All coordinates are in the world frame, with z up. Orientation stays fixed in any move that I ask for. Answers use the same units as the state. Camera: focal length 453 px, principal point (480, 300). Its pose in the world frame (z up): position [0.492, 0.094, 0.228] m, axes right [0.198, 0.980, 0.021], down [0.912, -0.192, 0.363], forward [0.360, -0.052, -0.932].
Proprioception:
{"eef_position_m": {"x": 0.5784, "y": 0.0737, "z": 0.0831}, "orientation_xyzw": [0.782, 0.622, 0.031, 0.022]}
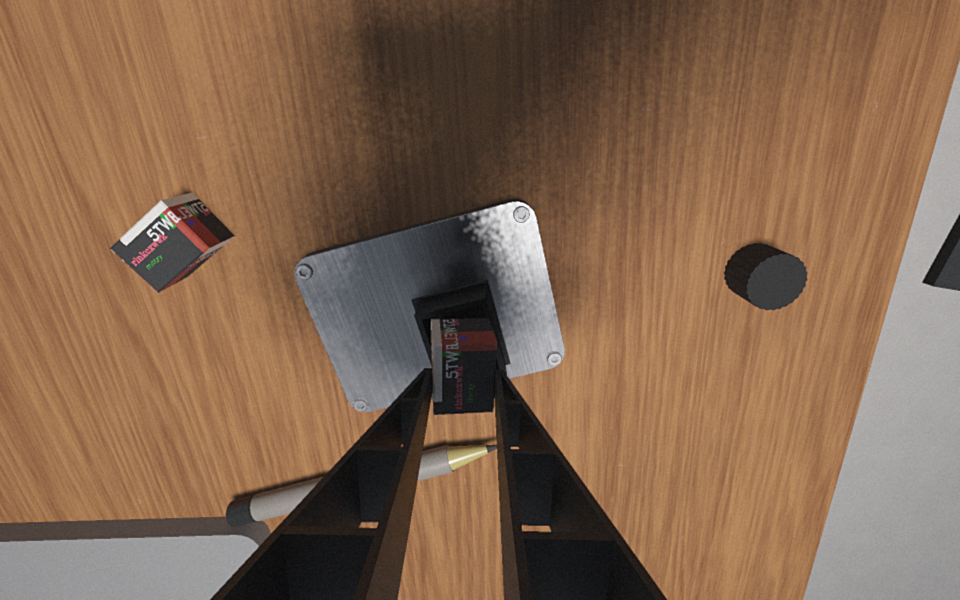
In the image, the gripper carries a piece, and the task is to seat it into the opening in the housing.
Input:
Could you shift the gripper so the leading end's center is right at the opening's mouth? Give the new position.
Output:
{"x": 0.5782, "y": 0.0747, "z": 0.0798}
